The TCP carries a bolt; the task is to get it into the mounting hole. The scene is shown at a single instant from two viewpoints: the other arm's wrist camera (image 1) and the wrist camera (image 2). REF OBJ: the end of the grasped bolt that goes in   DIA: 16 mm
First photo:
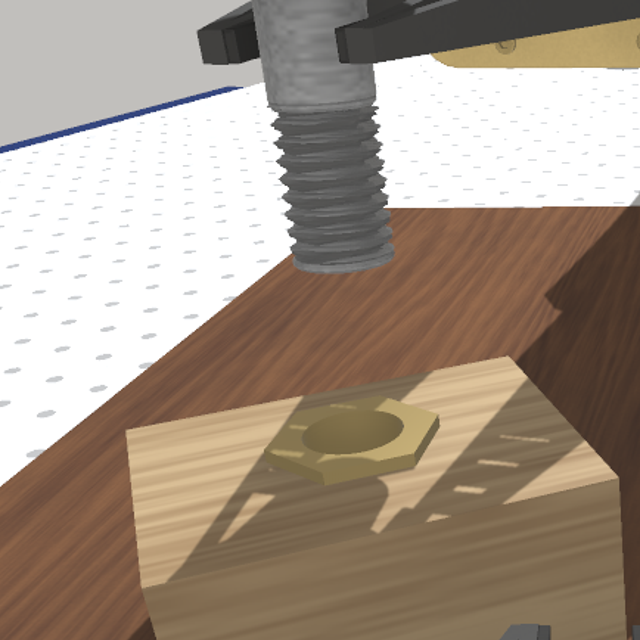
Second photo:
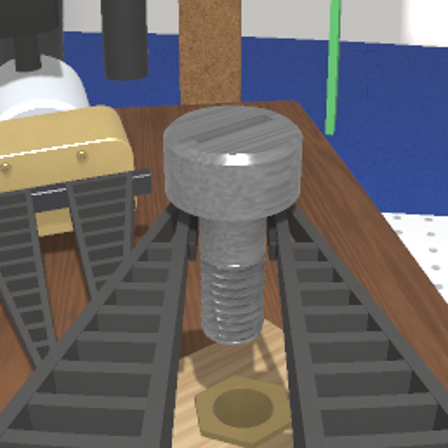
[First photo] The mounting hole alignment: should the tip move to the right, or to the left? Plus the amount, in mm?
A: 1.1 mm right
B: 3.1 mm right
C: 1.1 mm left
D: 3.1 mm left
D
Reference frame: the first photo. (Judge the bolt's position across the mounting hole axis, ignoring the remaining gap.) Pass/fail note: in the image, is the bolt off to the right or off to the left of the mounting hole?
Off to the right
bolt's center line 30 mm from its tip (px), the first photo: (316, 50)
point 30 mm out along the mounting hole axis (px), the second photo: (244, 319)
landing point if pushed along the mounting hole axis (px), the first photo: (372, 430)
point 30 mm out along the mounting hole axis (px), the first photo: (322, 253)
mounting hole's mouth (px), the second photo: (243, 407)
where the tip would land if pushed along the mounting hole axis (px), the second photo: (232, 410)
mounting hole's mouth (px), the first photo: (352, 431)
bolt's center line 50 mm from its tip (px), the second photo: (232, 145)
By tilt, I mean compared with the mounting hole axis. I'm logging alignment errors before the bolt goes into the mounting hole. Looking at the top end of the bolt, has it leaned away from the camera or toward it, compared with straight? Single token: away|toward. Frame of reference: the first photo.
away
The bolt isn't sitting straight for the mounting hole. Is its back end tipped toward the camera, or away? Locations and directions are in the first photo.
Away
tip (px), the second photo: (232, 326)
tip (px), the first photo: (344, 261)
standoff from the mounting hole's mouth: 28.6 mm
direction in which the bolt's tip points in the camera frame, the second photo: [0.00, 0.92, 0.40]
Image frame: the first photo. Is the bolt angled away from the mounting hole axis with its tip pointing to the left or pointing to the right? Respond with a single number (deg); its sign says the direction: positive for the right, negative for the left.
-1.6
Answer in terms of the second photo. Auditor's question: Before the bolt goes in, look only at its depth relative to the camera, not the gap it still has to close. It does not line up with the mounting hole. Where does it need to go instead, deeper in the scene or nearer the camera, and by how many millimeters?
Deeper in the scene, 1.2 mm
